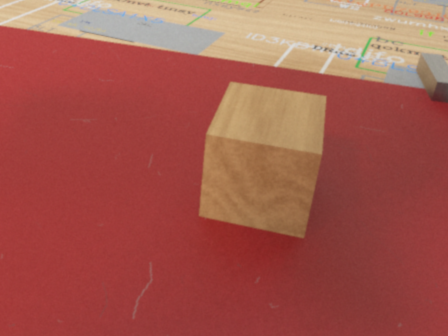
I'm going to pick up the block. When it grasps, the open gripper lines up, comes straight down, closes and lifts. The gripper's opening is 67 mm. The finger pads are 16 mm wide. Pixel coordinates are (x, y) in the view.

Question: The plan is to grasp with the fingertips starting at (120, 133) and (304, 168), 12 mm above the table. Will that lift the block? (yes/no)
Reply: no
